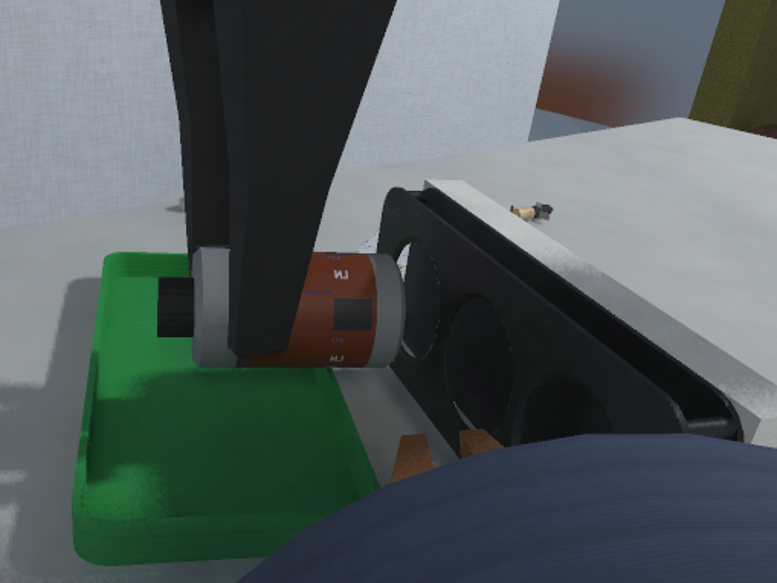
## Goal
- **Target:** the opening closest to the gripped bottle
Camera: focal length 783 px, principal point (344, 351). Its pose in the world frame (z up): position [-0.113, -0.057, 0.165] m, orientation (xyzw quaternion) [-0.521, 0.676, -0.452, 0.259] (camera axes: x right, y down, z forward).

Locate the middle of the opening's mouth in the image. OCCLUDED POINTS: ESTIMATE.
(410, 300)
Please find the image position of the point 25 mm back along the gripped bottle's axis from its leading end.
(322, 309)
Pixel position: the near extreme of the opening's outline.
(437, 299)
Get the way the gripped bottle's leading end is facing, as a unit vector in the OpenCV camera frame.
[0.97, 0.00, 0.24]
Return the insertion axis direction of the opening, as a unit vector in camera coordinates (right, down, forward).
[0.94, -0.05, 0.34]
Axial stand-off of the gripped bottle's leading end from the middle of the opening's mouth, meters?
0.0096 m
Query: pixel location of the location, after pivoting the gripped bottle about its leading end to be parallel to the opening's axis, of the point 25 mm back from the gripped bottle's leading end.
(325, 313)
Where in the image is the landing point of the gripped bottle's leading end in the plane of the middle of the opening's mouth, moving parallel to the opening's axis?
(413, 310)
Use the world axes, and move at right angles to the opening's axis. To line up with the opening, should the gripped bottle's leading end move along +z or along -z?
+z
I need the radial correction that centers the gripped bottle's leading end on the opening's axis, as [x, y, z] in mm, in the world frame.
[3.6, 0.0, 2.4]
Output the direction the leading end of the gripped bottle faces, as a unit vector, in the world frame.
[-0.12, -0.99, 0.01]
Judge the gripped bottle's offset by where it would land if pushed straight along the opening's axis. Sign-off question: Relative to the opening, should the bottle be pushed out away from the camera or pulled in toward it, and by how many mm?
Out away from the camera, 2.2 mm
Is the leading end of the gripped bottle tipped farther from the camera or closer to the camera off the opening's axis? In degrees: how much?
6 degrees closer
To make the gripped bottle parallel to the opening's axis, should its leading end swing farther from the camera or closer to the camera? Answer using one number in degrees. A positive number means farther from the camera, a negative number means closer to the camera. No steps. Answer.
6
